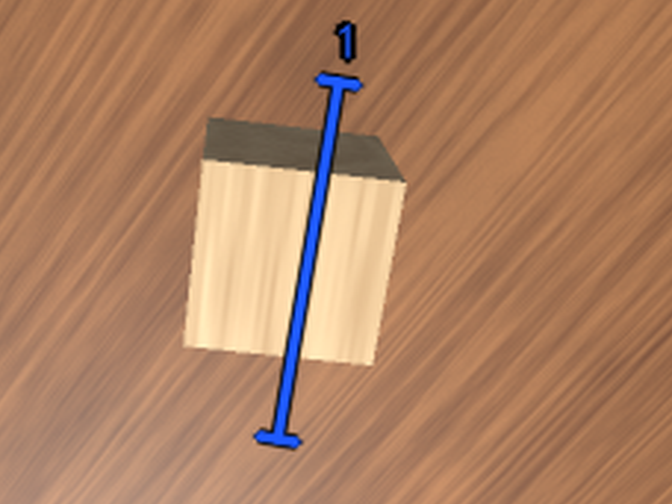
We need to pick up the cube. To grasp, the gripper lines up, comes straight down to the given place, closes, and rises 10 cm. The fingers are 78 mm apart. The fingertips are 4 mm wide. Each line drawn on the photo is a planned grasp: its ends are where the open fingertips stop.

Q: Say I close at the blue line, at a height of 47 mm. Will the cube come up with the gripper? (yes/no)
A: no
